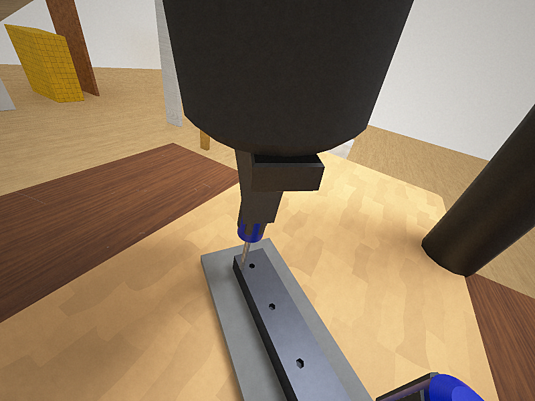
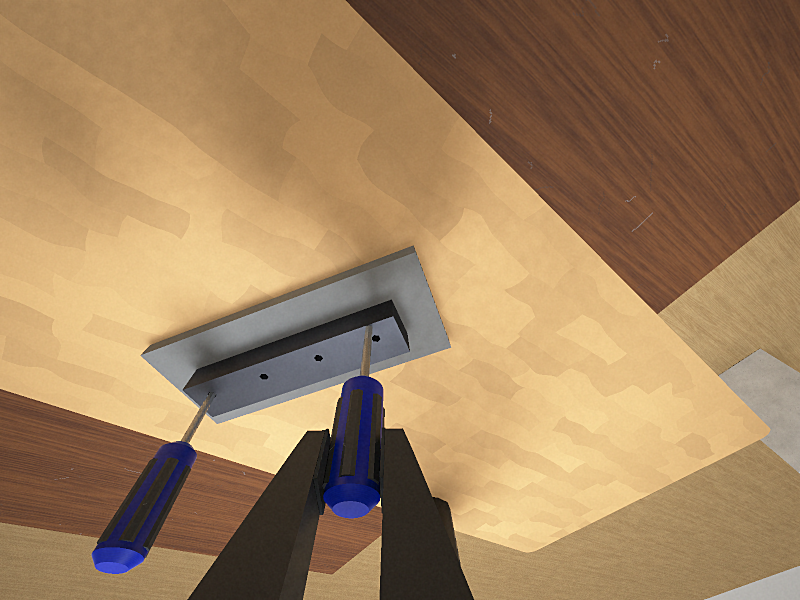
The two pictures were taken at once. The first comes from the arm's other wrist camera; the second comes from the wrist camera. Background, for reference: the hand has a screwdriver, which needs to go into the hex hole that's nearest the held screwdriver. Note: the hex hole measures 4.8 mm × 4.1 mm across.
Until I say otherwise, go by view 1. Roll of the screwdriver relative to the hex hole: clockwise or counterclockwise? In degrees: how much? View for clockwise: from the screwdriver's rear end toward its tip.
Can't tell exactly from this view: somewhere between 37° clockwise and 2° counterclockwise. A closer look or another angle would help.
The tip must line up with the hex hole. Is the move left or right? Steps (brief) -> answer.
Tip at [241, 268], hex hole at [251, 265]
Gap along the axis ≈ 1.5 mm
Pushed straight in, it lands at [241, 269]
Its miss has a component of 9.6 px left
Scale that way ≈ 1.34 px/mm
Offset = 9.6 / 1.34 = 7.2 mm
So: Right
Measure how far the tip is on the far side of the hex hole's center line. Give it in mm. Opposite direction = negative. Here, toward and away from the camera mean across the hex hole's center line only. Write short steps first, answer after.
View 1: tip at [241, 268], hex hole at [251, 265]
View 2: tip at [369, 327], hex hole at [375, 338]
Let g be the gap along the axis, d the offset away from view 1's camera, and s the offset to the right in view 1
s ≈ -7.2 mm
In view 1 it looks -3.0 mm out along the axis: 0.59 g + 0.81 d + 0.03 s = -3.0
In view 2 it looks -3.3 mm across the axis (right is positive): 0.99 d - 0.17 s = -3.3
Solving: g = 1.6 mm, d = -4.6 mm
So: -4.6
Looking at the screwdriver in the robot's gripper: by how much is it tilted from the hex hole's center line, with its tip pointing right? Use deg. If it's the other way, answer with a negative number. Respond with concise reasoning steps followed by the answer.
Tip at [241, 268]
30 mm back along its center line: [247, 242]
If it were straight, that would be at [246, 240]
The difference has a component of 1.6 px right
At about 1.55 px/mm, that's 1.6 / 1.55 = 1.0 mm
Its rear end leans asin(1.0 / 30) = 2° that way, so its tip points left
So: -2
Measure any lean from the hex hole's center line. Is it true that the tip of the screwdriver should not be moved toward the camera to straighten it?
No
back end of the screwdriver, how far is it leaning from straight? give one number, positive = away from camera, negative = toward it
-2°
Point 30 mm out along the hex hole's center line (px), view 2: [376, 382]
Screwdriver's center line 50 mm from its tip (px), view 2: [360, 414]
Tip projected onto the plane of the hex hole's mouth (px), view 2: [369, 326]
